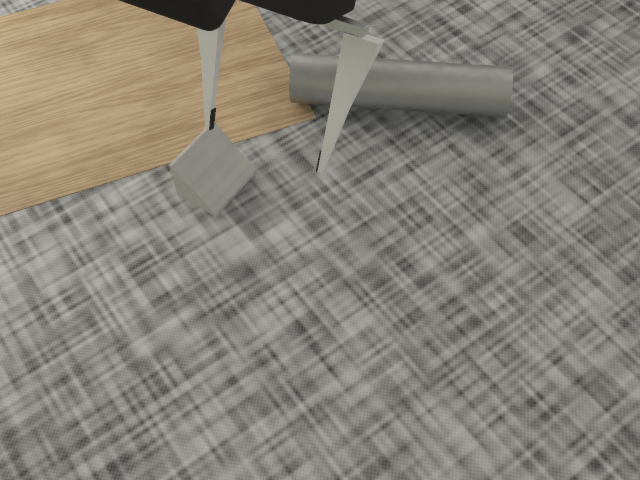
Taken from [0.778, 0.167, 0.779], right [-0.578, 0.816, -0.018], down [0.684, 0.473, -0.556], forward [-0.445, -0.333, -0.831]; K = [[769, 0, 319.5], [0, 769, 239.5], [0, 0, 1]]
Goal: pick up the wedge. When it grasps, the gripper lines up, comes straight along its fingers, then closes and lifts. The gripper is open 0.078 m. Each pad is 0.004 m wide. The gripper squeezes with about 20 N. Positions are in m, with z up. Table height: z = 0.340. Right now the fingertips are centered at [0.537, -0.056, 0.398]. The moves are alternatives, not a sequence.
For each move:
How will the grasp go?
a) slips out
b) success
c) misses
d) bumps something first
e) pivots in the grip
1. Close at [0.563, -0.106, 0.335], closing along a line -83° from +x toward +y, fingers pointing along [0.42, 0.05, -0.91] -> d
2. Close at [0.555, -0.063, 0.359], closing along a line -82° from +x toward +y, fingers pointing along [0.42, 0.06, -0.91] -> d
